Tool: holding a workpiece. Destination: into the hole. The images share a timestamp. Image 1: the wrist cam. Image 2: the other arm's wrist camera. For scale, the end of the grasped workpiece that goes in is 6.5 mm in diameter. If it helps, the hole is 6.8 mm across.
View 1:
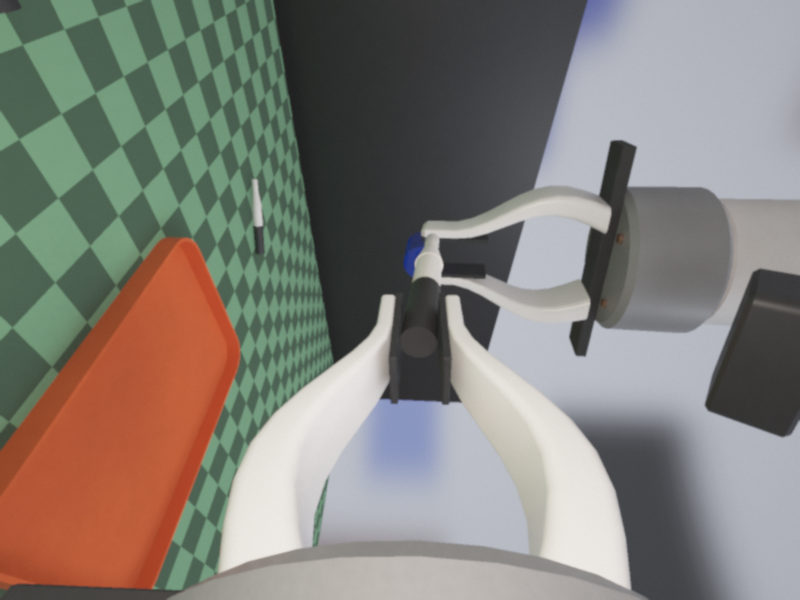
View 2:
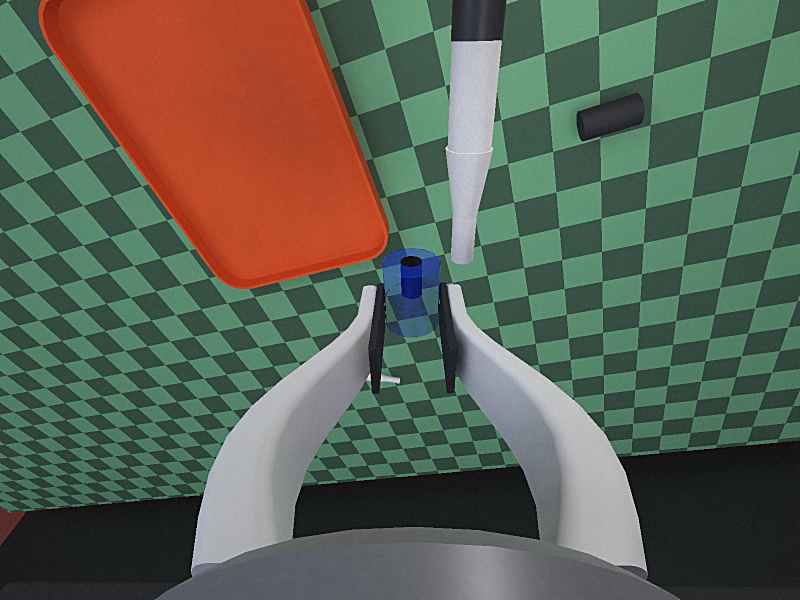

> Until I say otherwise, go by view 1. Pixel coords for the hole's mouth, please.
[420, 263]
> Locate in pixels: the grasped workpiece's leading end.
[432, 239]
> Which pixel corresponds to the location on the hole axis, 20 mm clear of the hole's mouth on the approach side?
[419, 281]
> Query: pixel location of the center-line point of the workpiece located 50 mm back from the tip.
[426, 285]
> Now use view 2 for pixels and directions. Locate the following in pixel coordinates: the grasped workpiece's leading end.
[461, 259]
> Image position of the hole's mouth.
[411, 261]
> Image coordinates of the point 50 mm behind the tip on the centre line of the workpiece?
[475, 60]
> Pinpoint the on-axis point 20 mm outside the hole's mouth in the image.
[410, 199]
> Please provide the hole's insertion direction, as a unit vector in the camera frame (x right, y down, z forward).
[0.03, 0.81, 0.58]
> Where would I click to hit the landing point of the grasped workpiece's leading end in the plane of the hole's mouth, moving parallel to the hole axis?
[461, 270]
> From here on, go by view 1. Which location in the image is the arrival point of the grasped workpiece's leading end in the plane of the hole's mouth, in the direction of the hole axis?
[432, 236]
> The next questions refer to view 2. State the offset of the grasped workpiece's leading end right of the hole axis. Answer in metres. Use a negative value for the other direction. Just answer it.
0.0151
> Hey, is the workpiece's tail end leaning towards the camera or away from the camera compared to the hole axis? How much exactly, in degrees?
away, 2°
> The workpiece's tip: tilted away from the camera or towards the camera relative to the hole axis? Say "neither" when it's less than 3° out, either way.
neither
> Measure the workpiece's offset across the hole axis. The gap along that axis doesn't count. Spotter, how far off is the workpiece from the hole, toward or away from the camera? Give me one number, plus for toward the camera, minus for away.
+4.8 mm
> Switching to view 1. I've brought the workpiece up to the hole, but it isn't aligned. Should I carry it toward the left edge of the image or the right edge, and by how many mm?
The left edge, 5.0 mm
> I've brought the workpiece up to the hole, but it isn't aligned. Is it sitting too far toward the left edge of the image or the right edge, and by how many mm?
The right edge, 5.0 mm
